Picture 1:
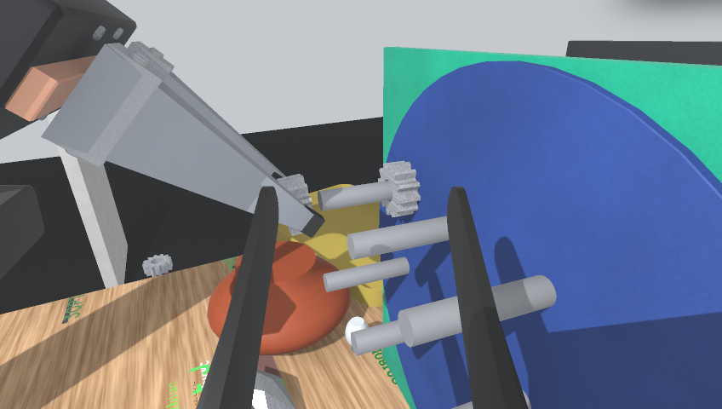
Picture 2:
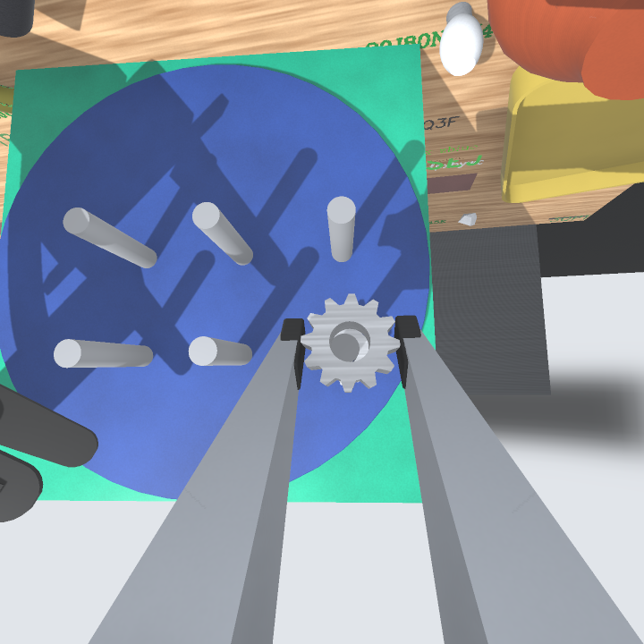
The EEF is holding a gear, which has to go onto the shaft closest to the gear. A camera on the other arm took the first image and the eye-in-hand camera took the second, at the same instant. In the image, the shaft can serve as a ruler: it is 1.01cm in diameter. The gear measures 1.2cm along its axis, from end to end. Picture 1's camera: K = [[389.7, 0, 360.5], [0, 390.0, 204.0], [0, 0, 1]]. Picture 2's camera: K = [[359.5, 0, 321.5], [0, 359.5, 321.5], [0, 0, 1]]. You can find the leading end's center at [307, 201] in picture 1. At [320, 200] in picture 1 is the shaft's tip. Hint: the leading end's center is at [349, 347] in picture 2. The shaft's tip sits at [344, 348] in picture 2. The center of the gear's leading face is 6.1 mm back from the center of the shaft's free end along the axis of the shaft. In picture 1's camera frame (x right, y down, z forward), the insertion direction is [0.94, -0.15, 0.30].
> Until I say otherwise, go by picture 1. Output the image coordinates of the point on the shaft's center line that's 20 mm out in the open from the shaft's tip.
[279, 207]

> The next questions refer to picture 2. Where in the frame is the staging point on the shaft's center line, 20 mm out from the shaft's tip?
[344, 345]

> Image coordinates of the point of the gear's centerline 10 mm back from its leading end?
[349, 342]

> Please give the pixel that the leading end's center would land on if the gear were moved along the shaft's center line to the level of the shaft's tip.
[349, 347]

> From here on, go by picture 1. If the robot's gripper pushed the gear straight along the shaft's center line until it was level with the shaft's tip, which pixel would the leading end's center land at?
[319, 199]

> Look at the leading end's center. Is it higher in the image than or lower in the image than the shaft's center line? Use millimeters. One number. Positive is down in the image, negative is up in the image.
-0.6

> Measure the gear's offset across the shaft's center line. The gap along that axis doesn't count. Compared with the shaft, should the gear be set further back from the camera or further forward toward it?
Further forward

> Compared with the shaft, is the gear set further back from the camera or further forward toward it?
Further back

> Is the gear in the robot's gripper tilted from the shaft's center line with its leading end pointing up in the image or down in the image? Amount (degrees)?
up, 6°

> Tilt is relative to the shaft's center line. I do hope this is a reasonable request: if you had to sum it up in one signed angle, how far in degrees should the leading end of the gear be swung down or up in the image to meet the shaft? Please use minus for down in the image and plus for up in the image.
-6°

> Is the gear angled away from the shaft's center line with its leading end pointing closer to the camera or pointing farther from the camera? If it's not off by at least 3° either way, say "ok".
ok
